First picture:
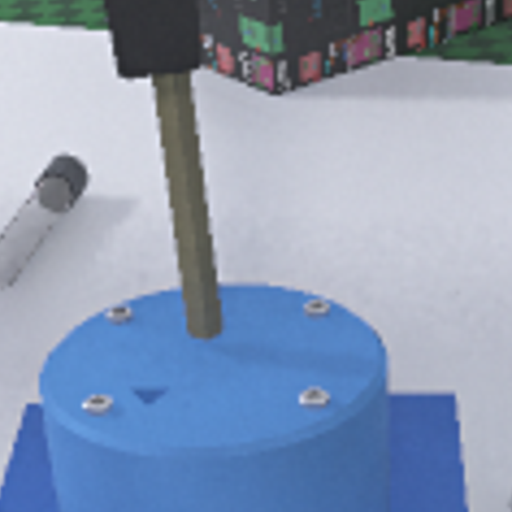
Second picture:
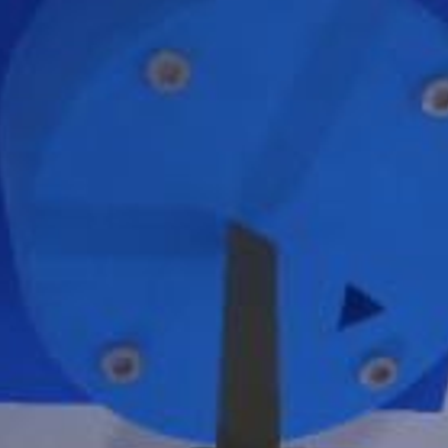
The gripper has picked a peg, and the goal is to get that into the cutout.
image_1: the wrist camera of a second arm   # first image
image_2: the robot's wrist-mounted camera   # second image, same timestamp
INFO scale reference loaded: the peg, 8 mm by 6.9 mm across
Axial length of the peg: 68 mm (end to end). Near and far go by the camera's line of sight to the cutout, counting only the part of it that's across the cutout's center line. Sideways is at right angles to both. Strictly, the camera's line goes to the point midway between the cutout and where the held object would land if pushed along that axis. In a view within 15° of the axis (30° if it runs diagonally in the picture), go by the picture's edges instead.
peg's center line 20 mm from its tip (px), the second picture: (241, 314)
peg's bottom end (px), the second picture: (243, 241)
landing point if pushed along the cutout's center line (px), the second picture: (240, 234)
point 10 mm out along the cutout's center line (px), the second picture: (379, 341)
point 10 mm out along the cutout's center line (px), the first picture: (144, 351)
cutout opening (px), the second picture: (357, 308)
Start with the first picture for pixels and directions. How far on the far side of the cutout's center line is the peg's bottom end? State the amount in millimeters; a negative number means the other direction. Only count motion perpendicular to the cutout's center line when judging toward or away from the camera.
19
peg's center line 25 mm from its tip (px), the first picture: (191, 220)
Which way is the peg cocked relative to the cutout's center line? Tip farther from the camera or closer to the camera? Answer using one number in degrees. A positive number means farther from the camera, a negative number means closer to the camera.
-14
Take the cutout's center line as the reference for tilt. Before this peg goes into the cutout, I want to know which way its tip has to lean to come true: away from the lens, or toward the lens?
Away from the lens
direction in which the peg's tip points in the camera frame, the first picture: [0.11, 0.90, 0.41]
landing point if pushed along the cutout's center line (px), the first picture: (208, 346)
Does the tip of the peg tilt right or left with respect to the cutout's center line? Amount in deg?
2° right
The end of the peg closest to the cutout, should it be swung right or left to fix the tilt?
It should be swung left.
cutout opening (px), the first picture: (149, 394)
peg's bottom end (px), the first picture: (207, 336)
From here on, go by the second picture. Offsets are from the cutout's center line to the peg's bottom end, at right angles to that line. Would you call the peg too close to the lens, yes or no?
Yes
